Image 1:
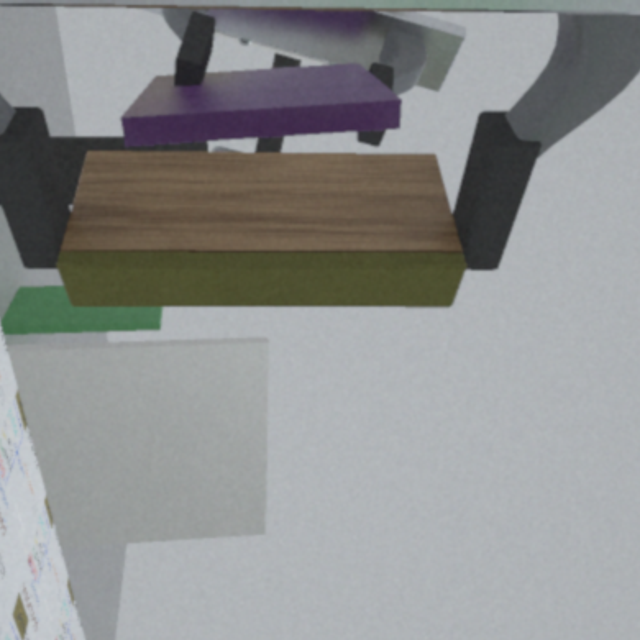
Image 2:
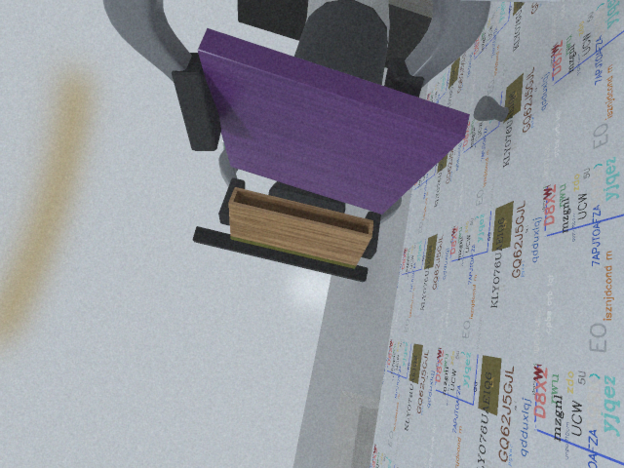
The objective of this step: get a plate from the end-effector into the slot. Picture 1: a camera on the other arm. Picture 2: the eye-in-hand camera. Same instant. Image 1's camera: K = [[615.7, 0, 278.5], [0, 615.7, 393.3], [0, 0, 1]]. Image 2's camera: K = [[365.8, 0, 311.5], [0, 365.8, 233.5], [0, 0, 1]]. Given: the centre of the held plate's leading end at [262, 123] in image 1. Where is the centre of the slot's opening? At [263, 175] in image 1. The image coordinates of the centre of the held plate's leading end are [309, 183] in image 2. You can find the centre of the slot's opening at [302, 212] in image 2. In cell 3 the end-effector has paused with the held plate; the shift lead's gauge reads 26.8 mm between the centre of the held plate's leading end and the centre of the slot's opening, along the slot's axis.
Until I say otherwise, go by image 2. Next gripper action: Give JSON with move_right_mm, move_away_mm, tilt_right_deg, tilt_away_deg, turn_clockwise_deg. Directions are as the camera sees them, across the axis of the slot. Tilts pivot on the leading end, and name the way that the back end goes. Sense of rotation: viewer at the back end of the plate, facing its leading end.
{"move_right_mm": -0.1, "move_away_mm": 4.4, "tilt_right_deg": -1, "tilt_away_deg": 21, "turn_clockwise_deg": -3}

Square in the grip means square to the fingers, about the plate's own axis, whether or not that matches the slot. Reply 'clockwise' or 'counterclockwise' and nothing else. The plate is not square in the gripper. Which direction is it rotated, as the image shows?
clockwise

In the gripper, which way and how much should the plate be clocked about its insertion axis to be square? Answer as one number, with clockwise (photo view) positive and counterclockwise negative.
-16.6°

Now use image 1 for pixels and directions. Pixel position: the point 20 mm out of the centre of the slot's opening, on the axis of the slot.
[262, 122]

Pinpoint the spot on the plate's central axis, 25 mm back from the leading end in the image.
[260, 104]

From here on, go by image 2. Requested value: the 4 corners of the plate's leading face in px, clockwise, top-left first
[236, 153], [385, 200], [382, 214], [230, 166]

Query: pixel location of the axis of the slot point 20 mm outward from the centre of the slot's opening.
[308, 186]

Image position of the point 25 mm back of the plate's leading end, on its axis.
[315, 160]

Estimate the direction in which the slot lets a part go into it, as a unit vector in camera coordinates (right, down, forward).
[-0.15, 0.54, 0.83]

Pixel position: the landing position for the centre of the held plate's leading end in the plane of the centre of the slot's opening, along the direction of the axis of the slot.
[301, 219]

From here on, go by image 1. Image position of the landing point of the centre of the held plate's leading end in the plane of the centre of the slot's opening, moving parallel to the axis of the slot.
[262, 192]
